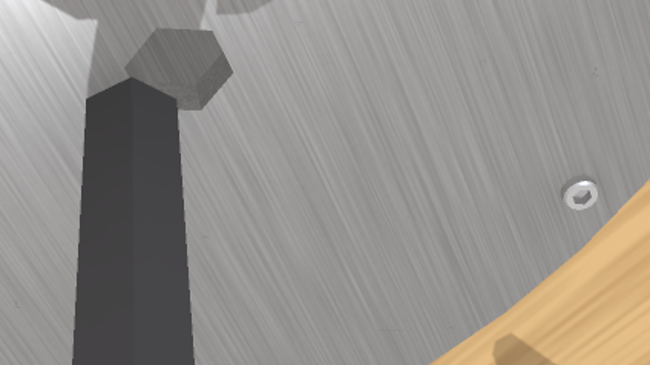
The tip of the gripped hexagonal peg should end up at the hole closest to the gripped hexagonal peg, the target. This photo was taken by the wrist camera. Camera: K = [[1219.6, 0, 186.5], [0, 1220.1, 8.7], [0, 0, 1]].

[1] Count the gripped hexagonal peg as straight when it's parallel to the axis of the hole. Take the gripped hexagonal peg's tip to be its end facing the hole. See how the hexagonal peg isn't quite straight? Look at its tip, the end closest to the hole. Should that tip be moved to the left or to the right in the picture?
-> Left
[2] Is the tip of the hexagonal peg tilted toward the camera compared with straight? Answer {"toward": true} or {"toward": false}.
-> {"toward": false}
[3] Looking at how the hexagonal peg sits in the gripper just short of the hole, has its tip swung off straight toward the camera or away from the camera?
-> Its tip has swung 2.0° away from the camera.
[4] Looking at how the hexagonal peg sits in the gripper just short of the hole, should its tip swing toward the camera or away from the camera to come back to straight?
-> Its tip should swing 2.0° toward the camera.
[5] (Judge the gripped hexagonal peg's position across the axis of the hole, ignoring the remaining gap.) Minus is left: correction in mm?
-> 6.1 mm
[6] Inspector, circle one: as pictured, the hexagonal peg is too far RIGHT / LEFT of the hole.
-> Left
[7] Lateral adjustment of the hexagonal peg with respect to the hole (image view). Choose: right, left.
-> Right
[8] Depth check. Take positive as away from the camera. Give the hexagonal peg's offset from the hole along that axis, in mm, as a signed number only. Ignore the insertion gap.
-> +4.6
